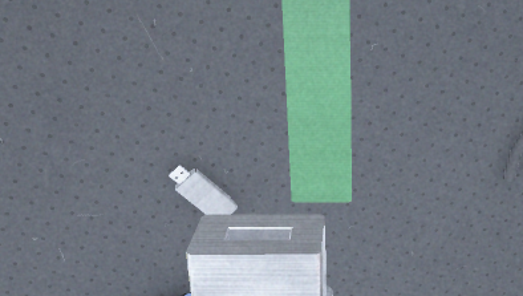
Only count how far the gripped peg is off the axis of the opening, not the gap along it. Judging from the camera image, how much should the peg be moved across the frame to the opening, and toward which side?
13.3 mm toward the left
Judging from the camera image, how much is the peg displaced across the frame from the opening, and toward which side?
13.3 mm toward the right
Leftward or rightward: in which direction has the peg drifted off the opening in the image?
Rightward
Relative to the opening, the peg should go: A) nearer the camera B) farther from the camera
B
